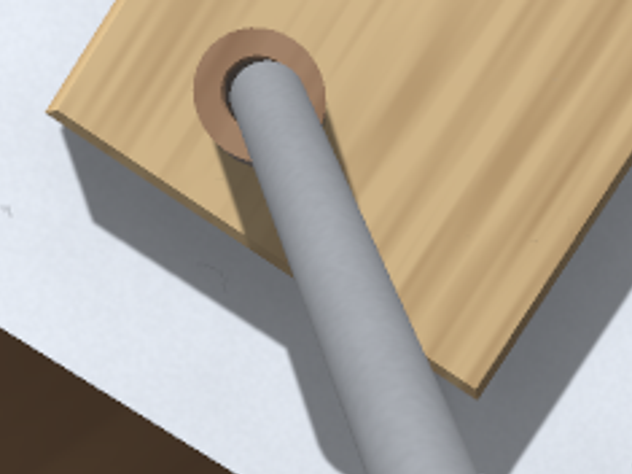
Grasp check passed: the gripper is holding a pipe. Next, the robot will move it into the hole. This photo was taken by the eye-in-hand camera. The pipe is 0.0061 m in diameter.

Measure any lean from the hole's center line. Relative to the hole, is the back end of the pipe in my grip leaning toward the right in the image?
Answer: Yes
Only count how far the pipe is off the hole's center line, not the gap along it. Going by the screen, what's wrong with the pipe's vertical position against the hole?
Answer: It's low
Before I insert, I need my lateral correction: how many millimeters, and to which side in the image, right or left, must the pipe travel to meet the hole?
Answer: 1.1 mm, left
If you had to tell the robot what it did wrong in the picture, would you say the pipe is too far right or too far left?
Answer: I'd say it's too far right.
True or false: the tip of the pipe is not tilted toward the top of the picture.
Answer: False
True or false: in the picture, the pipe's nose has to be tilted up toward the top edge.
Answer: False
